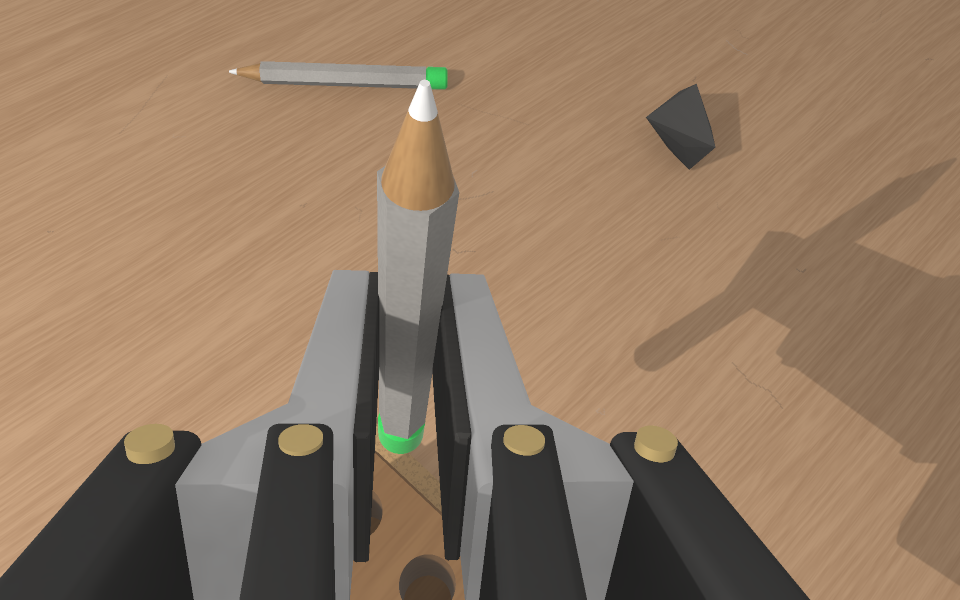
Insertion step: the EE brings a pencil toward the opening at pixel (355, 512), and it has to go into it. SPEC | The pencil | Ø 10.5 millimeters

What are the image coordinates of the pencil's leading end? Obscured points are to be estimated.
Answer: (400, 433)
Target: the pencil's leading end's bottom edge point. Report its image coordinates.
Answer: (399, 451)
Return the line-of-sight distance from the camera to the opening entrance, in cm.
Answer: 19.7 cm
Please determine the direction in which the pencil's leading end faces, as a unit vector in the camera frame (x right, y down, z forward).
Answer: [-0.12, 0.52, 0.85]
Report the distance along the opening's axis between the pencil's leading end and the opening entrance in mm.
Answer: Hard to tell from nearly end-on: about 26 to 47 mm. A look from the side would help.
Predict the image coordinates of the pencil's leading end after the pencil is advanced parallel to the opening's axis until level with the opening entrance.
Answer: (405, 475)
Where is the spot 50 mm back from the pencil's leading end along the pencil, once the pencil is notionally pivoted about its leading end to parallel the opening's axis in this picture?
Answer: (390, 339)
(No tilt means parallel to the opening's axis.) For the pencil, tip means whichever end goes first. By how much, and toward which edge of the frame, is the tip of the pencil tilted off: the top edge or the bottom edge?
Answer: 2° toward the bottom edge
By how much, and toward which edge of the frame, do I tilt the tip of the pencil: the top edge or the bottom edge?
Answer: 2° toward the top edge
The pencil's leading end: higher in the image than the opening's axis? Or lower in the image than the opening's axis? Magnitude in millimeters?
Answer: higher, 10 mm
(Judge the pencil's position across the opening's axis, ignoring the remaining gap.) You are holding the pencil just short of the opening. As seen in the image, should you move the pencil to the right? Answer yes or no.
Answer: No
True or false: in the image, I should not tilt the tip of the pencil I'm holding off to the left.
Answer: True
